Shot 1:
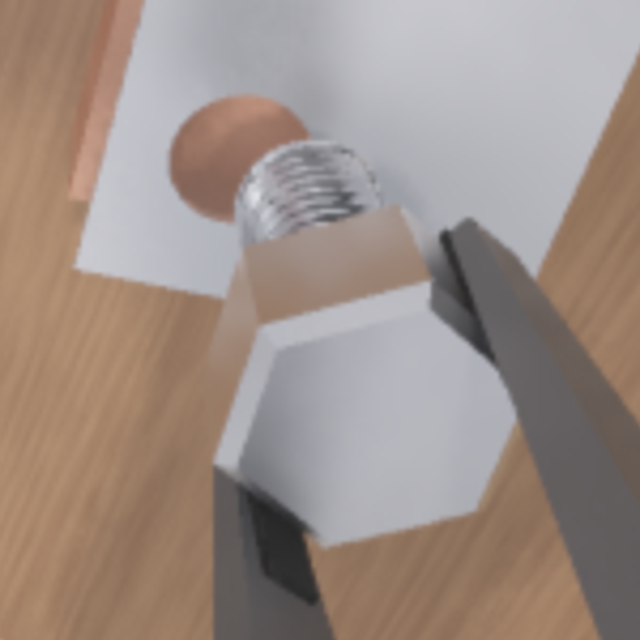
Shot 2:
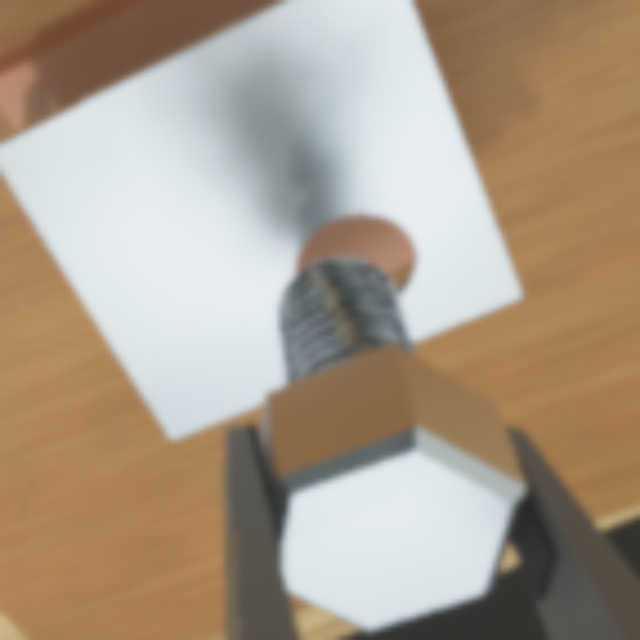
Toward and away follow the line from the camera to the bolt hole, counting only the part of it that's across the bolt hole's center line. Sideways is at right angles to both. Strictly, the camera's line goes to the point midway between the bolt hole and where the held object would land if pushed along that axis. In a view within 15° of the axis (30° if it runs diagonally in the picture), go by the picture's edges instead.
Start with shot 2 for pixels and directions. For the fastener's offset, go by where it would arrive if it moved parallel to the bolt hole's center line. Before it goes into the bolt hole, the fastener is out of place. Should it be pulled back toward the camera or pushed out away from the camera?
Pushed out

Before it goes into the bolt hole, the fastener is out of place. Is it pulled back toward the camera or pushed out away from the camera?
Pulled back

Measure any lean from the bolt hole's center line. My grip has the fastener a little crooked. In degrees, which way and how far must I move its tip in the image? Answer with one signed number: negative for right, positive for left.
2°

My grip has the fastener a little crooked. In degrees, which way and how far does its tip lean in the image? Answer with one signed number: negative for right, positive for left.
-2°

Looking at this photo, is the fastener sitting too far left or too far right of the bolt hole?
It's sitting too far left.

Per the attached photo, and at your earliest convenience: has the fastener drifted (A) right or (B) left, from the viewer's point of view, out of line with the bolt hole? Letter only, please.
B
